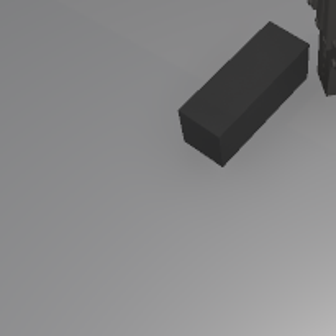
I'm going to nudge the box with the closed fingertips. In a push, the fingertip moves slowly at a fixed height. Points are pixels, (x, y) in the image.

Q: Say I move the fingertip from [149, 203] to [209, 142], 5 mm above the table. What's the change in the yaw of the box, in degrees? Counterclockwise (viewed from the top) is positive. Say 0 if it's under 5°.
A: 0
